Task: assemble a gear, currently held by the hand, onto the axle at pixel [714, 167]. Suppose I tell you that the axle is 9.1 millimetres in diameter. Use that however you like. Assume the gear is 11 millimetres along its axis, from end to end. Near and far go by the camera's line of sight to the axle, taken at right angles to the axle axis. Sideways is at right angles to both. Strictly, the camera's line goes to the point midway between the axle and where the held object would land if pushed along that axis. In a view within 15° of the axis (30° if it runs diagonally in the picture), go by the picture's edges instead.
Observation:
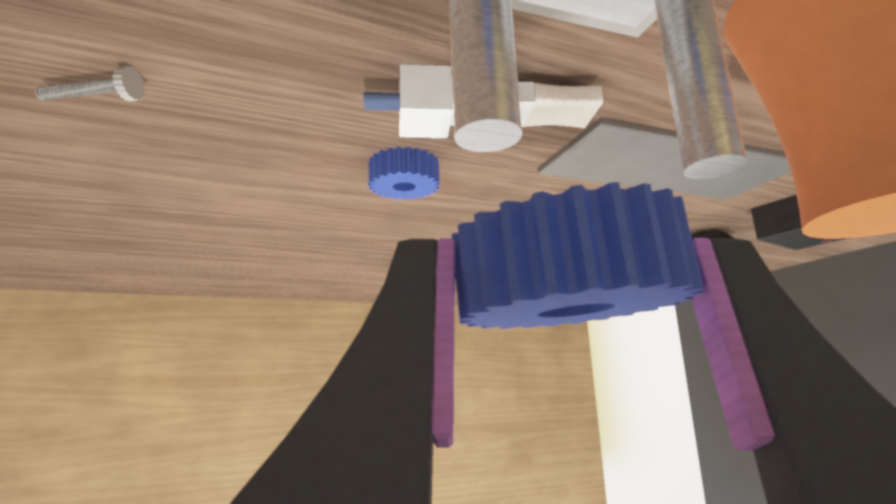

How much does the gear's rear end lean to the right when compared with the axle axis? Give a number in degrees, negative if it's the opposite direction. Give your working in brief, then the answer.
Leading end at (562, 228)
10 mm back along its center line: (574, 302)
If it were straight, that would be at (570, 302)
The difference has a component of 4.1 px to the right
At about 7.97 px/mm, that's 4.1 / 7.97 = 0.5 mm
Its rear end leans asin(0.5 / 10) = 3° that way, so its leading end points to the left
Answer: 3

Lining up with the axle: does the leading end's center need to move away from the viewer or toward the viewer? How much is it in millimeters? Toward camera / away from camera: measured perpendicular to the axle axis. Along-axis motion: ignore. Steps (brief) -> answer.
Leading end at (562, 228), axle at (714, 167)
Gap along the axis ≈ 12.6 mm
Pushed straight on, it lands at (554, 142)
Its miss has a component of 55.5 px toward the viewer
Scale that way ≈ 2.72 px/mm
Offset = 55.5 / 2.72 = 20.4 mm
Answer: 20.4 mm away

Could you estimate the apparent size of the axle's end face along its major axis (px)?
65

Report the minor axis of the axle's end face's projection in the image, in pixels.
20

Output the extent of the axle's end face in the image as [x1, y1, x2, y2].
[683, 154, 746, 179]

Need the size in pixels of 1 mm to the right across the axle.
7.1

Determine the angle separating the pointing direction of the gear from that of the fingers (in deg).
19

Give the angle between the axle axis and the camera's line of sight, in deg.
69

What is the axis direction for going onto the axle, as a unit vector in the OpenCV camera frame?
[-0.03, -0.96, 0.27]

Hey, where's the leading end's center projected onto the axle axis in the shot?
(728, 243)
